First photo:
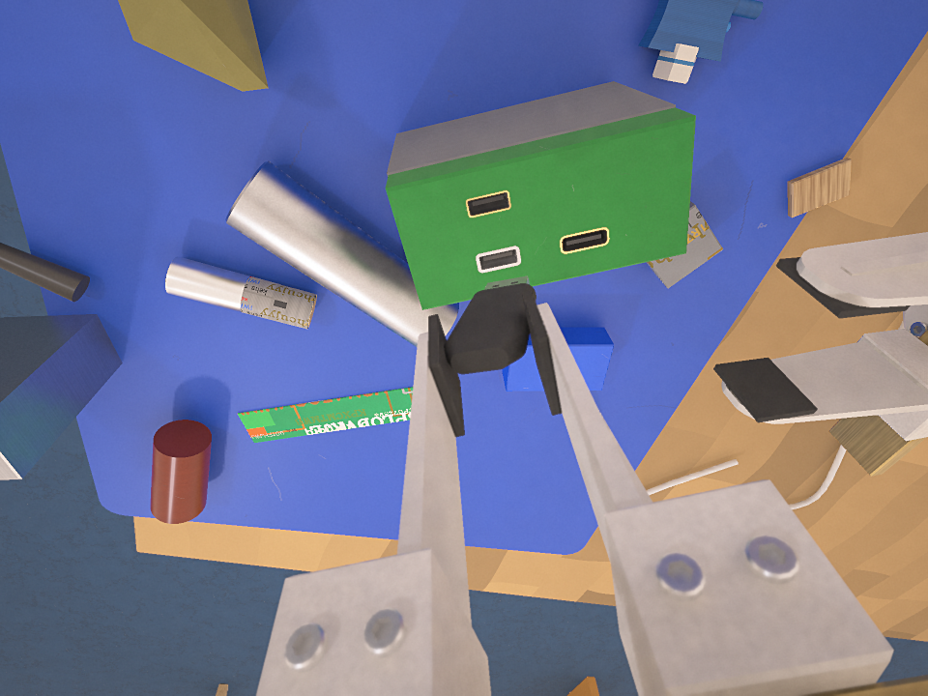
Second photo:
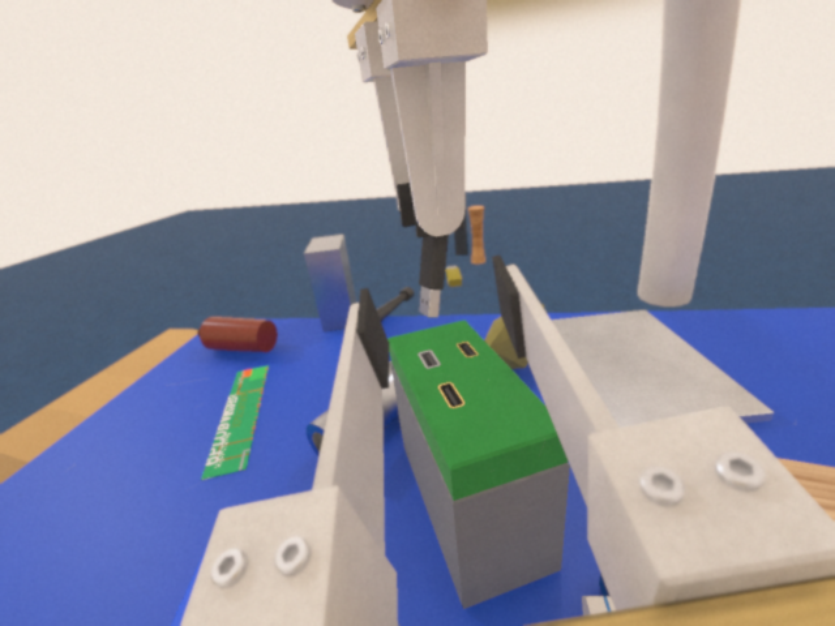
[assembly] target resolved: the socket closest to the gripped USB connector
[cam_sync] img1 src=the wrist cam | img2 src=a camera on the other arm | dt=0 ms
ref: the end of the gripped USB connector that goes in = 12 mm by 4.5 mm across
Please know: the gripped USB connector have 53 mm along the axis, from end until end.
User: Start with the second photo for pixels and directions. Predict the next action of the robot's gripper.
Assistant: Tilt the gripped USB connector's tail end 11 deg left and 15 deg to the near side, pivoting on its tip. Turn it 2 deg clockwise, as seen from its tail end. Shift the gripped USB connector 1.9 mm left. Then guide it straight in.
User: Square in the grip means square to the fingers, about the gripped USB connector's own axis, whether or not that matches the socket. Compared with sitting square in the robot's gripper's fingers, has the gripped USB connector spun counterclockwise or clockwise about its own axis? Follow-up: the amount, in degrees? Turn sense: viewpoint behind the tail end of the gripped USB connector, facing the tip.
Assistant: Clockwise, 1 deg
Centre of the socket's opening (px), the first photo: (498, 259)
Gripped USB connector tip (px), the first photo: (508, 286)
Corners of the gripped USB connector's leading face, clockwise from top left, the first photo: (487, 282), (528, 275), (530, 290), (490, 297)
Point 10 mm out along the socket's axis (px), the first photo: (502, 273)
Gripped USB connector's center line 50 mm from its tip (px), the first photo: (481, 355)
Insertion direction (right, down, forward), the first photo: [-0.06, -0.58, 0.81]
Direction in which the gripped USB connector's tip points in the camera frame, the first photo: [0.19, -0.39, 0.90]
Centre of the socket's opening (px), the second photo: (428, 359)
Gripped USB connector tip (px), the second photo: (428, 314)
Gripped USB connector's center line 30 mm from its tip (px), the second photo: (434, 244)
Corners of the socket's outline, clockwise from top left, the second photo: (420, 353), (429, 351), (438, 364), (428, 367)
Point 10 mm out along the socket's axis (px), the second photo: (426, 340)
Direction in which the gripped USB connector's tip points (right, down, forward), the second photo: [-0.08, 0.98, 0.18]
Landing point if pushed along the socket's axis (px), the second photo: (433, 358)
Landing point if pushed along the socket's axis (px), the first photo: (499, 254)
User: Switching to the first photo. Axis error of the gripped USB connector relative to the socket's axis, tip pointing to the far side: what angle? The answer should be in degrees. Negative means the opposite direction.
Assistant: 16
